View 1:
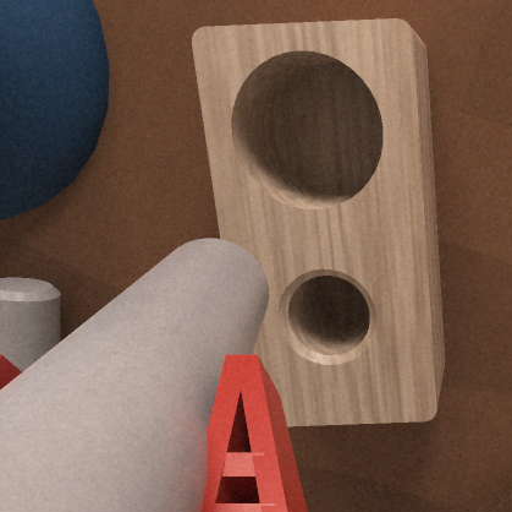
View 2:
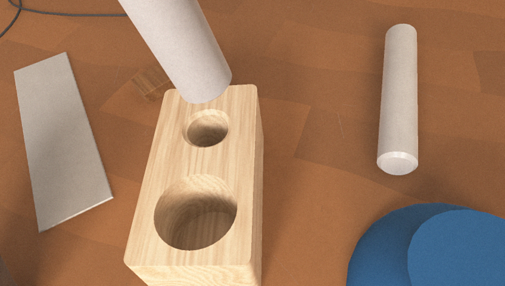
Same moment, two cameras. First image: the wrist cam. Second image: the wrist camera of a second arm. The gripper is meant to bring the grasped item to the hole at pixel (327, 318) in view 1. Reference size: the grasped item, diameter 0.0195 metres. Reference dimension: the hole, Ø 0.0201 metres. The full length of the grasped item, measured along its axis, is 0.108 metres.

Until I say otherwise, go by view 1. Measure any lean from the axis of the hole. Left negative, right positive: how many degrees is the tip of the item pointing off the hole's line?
-11.6°
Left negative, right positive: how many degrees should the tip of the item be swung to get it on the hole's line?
11.6°
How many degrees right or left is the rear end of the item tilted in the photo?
11.6° right.
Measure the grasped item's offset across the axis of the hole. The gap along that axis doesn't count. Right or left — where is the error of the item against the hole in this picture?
Left
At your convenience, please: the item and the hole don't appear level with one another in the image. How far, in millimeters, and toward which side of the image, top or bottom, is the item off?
Toward the top, 15.7 mm
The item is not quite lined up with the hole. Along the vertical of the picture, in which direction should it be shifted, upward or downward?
Downward
